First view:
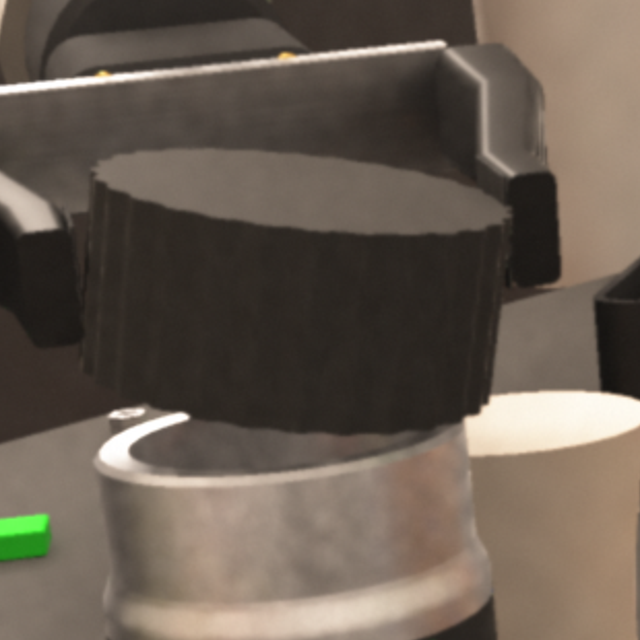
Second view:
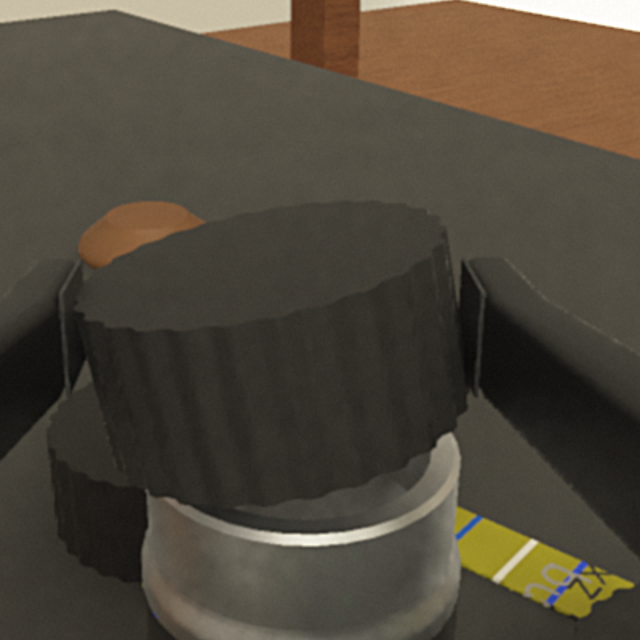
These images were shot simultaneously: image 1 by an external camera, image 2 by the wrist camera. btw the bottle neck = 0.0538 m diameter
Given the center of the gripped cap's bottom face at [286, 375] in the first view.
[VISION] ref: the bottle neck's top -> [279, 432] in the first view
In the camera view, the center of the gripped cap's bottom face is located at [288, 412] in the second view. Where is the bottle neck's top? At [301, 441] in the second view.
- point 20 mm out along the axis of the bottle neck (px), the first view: [263, 295]
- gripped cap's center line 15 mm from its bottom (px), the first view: [295, 274]
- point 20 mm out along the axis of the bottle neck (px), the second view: [302, 337]
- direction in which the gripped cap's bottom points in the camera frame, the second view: [0.20, 0.93, 0.32]
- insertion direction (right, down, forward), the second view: [0.01, 0.91, 0.42]
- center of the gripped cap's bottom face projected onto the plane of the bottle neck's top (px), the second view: [288, 451]
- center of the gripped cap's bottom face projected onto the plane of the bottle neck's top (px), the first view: [292, 426]
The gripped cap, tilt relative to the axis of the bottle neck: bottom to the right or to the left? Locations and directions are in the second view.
right
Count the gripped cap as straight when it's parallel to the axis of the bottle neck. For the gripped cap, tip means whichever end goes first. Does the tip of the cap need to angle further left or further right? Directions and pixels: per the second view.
Further left
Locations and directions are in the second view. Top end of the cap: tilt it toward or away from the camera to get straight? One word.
toward
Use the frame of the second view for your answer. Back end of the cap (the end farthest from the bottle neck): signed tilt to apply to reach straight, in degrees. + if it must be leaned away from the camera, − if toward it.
-5.3°
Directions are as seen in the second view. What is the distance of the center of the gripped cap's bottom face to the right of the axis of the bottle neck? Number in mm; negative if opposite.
-2.2
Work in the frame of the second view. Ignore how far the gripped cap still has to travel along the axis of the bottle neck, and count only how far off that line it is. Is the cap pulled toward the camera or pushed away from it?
pulled
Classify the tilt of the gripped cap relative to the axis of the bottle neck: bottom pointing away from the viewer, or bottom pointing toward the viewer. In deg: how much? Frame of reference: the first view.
4.3° away
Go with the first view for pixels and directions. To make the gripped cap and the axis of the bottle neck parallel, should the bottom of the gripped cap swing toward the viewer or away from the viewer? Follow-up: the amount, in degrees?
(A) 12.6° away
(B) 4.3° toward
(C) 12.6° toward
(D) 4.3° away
B
